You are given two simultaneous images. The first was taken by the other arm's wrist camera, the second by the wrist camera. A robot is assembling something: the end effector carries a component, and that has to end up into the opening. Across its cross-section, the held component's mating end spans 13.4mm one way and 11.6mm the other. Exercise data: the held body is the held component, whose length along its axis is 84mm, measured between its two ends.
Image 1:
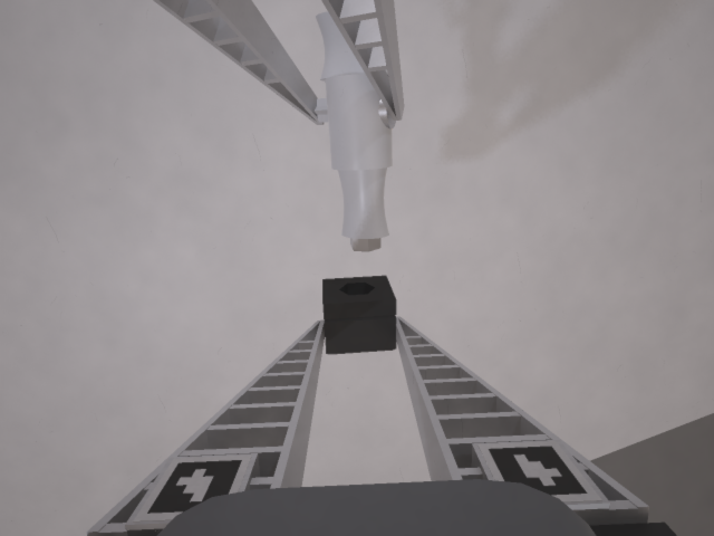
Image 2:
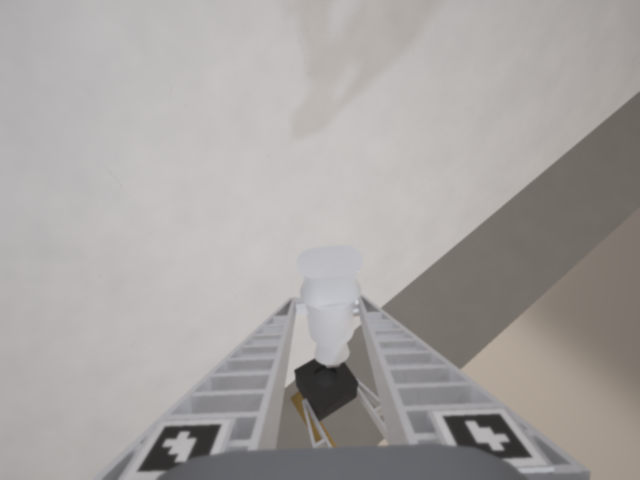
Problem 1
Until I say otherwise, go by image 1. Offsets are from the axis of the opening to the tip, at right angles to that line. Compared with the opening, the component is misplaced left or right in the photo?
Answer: Right
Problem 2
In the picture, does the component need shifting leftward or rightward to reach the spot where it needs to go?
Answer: It needs shifting leftward.
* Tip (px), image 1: (365, 247)
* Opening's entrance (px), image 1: (357, 288)
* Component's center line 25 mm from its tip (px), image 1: (362, 186)
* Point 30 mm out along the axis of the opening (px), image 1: (354, 219)
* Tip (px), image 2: (331, 358)
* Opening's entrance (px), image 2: (325, 375)
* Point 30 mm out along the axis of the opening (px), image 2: (325, 351)
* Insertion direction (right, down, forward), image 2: [0.02, 0.72, 0.70]
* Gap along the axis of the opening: 18.2 mm
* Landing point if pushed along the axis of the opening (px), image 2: (331, 372)
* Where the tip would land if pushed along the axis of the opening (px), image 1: (366, 288)
